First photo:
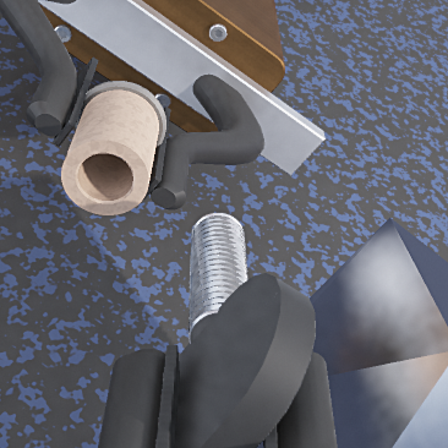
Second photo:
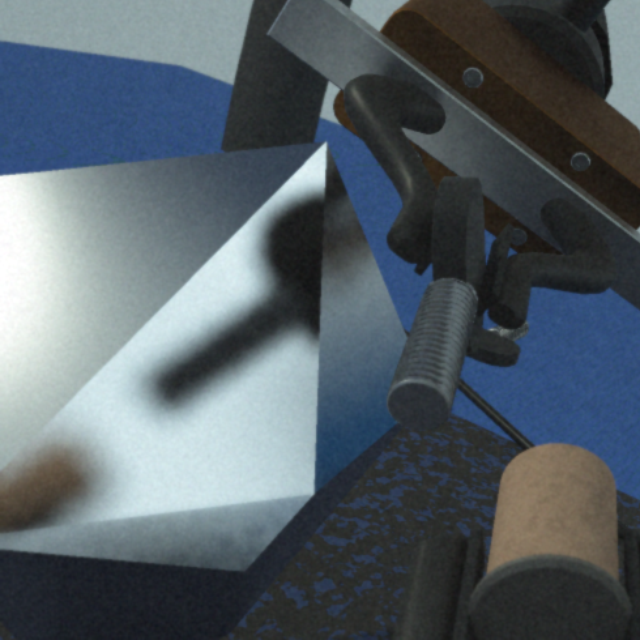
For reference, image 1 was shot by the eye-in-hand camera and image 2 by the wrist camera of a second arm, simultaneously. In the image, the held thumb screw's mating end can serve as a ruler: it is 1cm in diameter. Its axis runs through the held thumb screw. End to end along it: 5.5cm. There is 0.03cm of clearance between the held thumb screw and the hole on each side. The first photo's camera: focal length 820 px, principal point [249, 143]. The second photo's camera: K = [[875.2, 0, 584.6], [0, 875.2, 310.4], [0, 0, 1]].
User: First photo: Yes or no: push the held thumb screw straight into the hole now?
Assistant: No. Swing the held thumb screw's rear end 5° away from the camera, pivoting on its tip. Move the held thumb screw 22.4 mm left and 2.9 mm towards the camera. Then slide it straight in.
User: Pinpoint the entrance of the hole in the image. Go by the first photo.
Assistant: [105, 178]
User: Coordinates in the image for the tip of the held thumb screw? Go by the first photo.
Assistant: [217, 234]
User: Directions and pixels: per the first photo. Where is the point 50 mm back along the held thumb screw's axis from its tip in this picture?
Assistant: [222, 428]
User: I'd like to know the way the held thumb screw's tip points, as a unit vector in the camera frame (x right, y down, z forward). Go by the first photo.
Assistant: [-0.05, -0.40, 0.92]
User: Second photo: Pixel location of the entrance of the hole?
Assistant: [557, 490]
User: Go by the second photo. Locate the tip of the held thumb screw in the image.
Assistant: [418, 407]
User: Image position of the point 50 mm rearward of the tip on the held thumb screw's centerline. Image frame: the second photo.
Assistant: [466, 247]
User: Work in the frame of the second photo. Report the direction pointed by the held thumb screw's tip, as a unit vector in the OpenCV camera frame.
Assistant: [-0.03, 0.54, -0.84]
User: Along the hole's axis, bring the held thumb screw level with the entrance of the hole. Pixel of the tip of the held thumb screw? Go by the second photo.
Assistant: [406, 444]
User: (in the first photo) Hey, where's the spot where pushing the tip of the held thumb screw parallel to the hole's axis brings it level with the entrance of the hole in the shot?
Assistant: [218, 208]
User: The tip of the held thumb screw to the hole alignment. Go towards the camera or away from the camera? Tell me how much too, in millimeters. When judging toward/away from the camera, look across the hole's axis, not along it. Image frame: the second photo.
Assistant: Away, 3.7 mm
